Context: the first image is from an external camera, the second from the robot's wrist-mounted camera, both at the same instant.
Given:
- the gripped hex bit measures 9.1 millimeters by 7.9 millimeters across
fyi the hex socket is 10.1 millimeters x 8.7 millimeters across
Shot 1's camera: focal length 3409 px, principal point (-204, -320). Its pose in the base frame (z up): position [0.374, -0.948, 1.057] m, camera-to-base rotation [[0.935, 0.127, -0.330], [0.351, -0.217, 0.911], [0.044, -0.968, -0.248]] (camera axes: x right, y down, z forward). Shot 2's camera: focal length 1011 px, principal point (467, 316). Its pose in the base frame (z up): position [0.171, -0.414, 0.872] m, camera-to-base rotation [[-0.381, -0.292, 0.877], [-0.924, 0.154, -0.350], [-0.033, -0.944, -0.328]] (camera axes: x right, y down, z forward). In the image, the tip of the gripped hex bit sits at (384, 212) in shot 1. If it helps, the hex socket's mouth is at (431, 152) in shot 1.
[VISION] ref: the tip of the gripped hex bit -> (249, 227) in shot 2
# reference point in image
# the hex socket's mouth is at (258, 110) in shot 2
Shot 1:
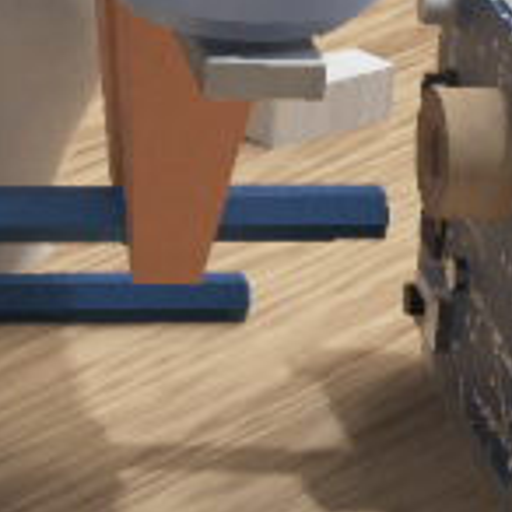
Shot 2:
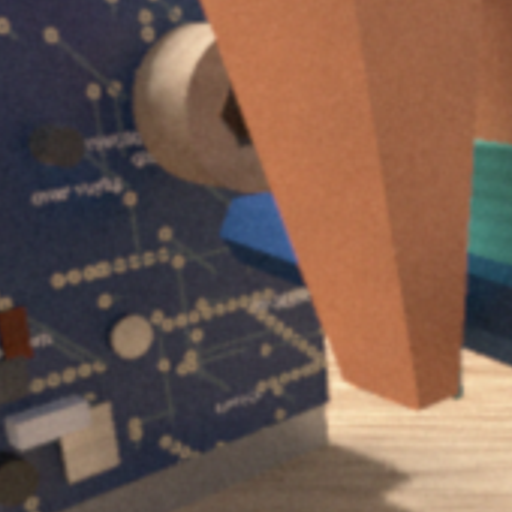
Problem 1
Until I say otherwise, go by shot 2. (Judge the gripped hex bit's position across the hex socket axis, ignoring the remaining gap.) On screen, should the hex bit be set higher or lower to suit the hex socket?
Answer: higher
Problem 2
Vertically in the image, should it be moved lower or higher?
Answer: Higher
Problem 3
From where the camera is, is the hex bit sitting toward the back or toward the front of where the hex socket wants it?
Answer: front
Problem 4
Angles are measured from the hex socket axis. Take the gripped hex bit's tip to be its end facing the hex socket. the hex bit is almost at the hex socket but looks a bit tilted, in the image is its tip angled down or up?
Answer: its tip is angled up.
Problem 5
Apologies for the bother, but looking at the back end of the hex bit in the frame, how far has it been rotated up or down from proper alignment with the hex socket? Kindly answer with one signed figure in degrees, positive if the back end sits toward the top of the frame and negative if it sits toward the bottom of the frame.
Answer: -3°
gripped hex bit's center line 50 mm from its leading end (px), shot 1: (74, 214)
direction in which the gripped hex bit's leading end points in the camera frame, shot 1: [1.00, 0.00, 0.03]
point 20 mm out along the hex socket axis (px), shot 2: (363, 122)
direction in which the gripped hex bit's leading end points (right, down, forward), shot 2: [-0.70, -0.25, 0.66]
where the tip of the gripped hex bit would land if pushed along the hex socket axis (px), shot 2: (226, 221)
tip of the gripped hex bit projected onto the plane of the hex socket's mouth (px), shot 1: (414, 212)
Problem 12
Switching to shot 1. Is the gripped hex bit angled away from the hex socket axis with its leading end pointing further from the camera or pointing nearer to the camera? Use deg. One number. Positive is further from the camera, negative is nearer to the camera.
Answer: -2
